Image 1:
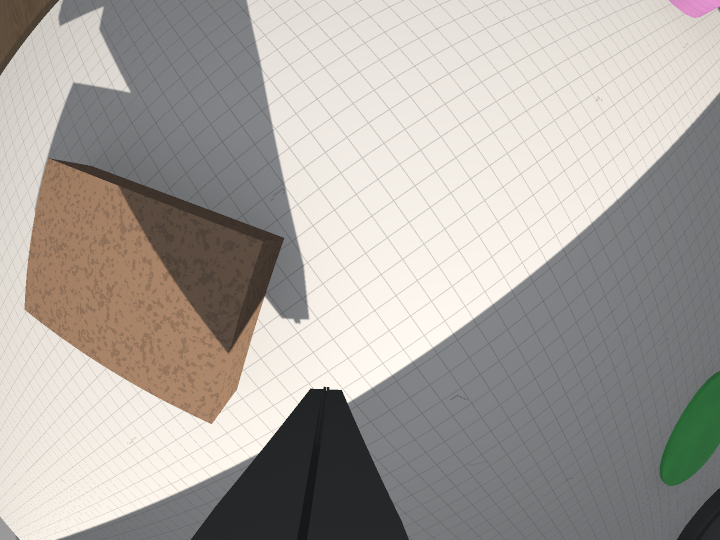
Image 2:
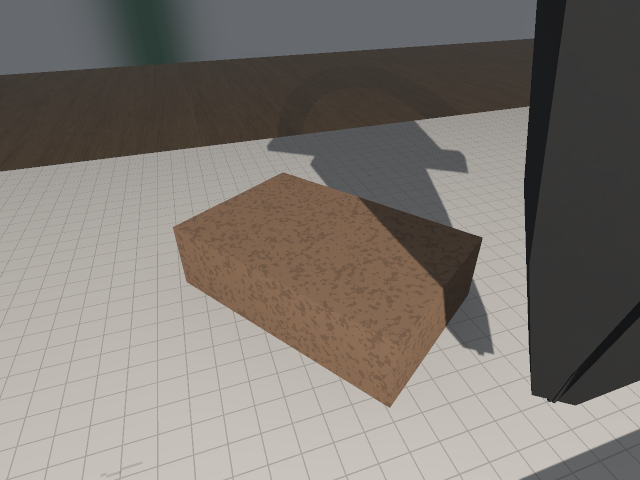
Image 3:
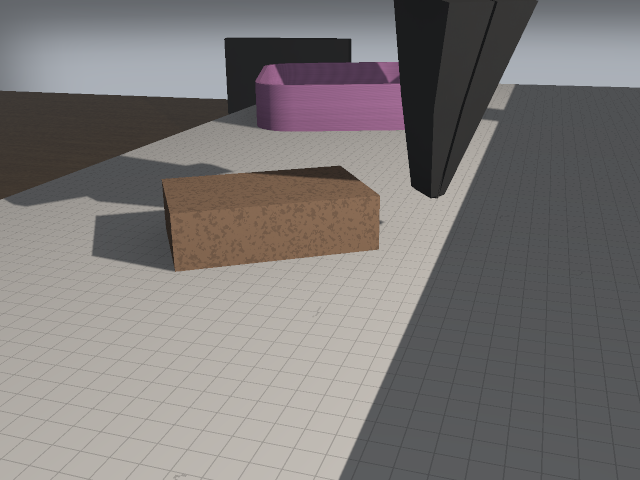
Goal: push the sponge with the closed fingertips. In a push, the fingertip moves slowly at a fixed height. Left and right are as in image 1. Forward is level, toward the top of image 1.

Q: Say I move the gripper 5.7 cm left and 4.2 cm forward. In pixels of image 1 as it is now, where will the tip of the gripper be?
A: (162, 283)

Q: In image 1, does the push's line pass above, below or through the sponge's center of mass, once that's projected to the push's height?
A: Above it

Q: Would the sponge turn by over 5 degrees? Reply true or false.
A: true

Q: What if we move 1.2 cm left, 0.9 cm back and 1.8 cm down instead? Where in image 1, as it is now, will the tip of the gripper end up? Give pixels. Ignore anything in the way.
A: (302, 399)
